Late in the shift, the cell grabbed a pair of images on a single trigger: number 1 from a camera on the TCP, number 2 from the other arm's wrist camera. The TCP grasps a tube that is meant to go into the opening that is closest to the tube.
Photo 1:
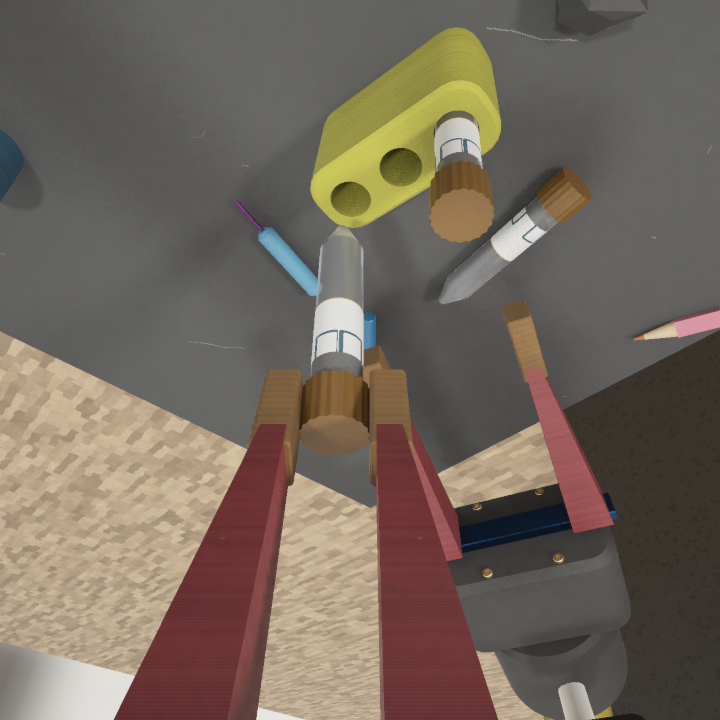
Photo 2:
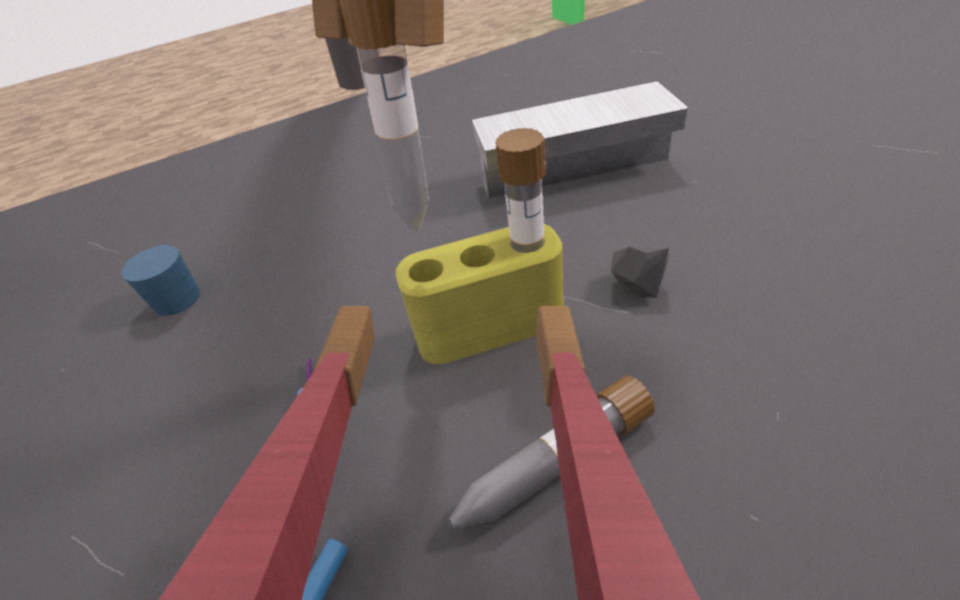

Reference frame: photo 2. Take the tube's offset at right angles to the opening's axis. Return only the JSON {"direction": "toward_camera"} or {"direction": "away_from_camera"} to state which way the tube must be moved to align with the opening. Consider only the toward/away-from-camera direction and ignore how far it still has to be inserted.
{"direction": "toward_camera"}

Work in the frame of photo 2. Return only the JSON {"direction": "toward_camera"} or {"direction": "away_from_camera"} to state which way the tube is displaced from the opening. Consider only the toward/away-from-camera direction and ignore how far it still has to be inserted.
{"direction": "away_from_camera"}

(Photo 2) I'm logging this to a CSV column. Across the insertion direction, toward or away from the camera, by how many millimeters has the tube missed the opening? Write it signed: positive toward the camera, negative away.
-1.9

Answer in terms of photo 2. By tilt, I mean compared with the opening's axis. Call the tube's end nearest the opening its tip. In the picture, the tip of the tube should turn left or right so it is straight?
right

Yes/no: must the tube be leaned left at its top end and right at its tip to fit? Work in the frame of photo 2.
yes

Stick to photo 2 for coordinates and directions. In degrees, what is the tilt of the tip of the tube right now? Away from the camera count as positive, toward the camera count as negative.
+2°
